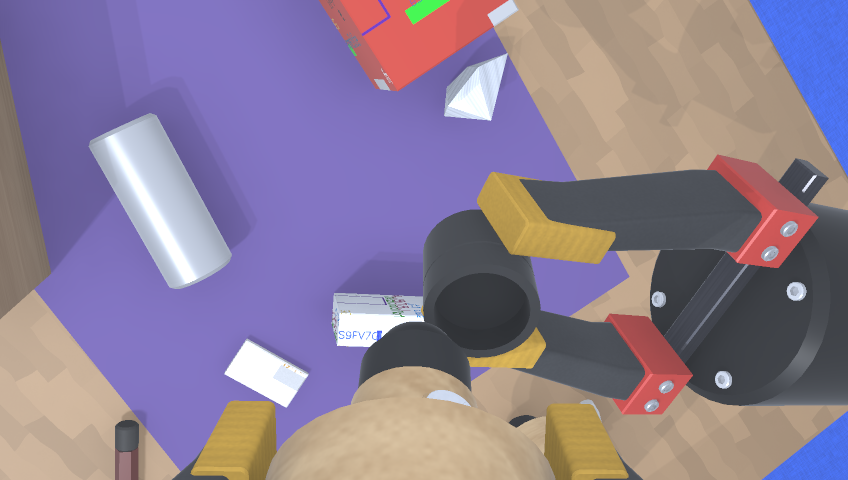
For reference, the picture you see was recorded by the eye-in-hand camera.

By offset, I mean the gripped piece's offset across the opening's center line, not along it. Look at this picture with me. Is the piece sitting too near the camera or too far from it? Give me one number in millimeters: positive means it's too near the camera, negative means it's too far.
-7.0 mm

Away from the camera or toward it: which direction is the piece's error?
Away from the camera.

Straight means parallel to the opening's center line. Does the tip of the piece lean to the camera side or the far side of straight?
It leans to the camera side, by 1.6°.

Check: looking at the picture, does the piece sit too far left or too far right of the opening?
Too far left

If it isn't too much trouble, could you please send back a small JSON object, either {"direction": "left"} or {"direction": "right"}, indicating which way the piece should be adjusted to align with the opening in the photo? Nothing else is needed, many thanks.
{"direction": "right"}

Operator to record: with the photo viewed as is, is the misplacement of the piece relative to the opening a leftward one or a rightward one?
Leftward
